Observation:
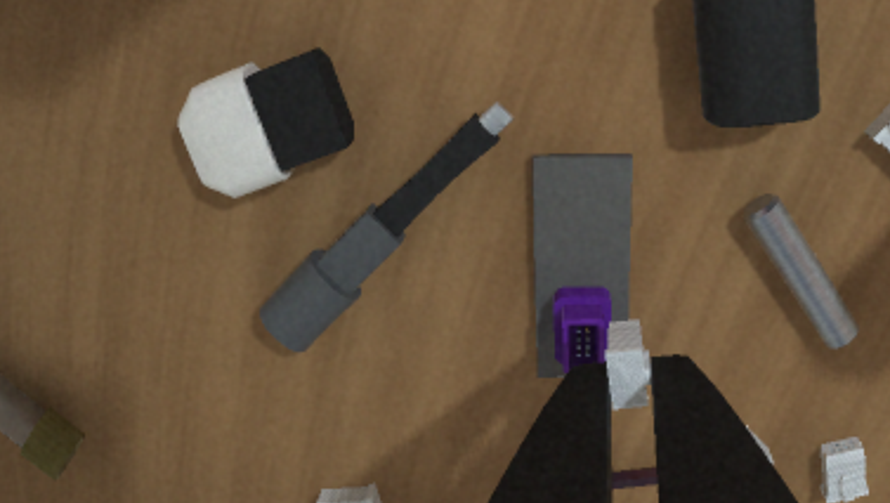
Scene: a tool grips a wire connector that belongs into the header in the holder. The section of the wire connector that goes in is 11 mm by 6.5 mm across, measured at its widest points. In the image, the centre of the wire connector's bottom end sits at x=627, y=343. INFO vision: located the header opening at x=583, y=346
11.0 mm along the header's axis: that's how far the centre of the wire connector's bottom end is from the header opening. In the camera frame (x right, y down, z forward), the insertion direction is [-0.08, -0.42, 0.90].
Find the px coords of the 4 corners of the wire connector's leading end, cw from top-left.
x=608, y=322, x=639, y=318, x=645, y=365, x=615, y=368
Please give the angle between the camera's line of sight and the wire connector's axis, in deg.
26 degrees
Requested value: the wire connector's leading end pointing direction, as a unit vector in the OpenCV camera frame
[-0.01, -0.38, 0.92]
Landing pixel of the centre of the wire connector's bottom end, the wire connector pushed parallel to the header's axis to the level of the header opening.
x=623, y=320
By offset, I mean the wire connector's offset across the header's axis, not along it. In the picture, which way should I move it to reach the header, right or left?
left
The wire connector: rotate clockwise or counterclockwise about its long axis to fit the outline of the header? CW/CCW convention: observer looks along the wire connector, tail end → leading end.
Clockwise
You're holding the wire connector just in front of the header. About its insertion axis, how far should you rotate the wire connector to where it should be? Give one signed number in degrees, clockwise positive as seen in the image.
+8°
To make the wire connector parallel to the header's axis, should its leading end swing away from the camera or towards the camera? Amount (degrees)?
Towards, 3 degrees
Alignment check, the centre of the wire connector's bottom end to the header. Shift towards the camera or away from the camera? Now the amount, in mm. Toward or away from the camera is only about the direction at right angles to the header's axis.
Away, 5.7 mm
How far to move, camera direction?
5.7 mm away from the camera.
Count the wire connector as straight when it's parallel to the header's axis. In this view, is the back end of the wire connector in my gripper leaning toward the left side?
Yes
